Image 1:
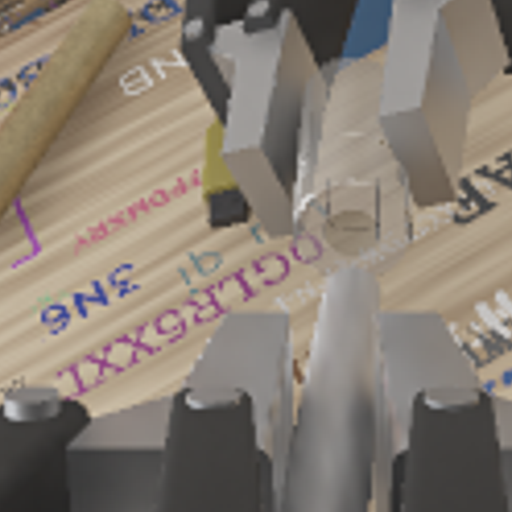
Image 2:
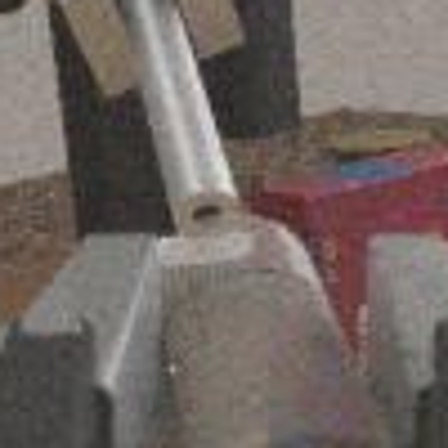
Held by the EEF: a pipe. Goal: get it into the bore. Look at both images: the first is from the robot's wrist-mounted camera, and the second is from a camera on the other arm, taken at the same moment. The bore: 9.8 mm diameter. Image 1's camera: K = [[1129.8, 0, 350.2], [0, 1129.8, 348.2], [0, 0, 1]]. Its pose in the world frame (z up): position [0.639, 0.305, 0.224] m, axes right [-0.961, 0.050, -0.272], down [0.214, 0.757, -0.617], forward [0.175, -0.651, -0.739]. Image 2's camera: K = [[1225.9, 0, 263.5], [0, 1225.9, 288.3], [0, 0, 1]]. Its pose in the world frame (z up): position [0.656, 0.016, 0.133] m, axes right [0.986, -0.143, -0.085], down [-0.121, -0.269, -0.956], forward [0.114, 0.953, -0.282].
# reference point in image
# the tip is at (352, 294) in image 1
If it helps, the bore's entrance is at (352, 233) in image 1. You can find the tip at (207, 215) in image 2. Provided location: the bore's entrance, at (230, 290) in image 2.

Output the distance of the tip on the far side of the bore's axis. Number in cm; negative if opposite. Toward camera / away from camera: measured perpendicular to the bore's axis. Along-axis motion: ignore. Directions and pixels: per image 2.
-0.2
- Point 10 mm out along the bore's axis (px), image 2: (220, 256)
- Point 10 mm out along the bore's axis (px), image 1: (352, 266)
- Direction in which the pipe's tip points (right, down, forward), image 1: [0.04, -0.34, 0.94]
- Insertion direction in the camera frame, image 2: [0.16, 0.44, -0.88]
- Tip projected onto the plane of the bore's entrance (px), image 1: (352, 226)
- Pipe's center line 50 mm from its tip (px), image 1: (335, 418)
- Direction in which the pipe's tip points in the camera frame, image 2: [0.22, 0.70, -0.68]
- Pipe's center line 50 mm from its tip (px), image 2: (150, 15)
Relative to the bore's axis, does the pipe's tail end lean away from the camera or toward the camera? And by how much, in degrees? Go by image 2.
Toward, 19°
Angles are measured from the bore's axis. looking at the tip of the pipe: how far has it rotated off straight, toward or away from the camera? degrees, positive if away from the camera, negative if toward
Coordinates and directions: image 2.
+19°
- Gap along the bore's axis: 2.0 cm
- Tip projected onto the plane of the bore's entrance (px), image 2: (226, 279)
